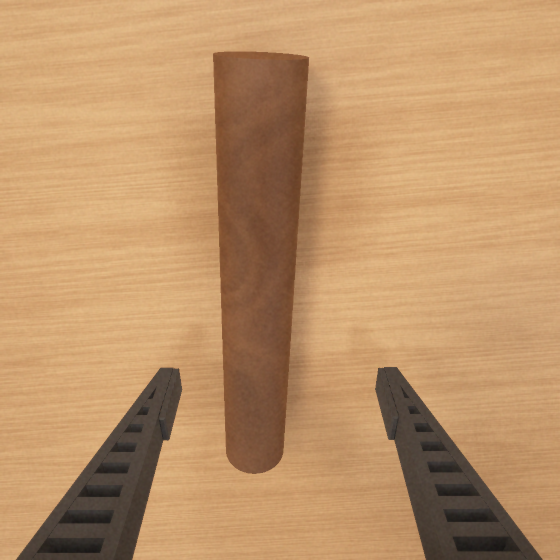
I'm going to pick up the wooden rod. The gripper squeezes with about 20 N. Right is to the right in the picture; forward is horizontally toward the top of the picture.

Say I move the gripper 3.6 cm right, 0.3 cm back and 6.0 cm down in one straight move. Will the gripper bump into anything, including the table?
Yes.
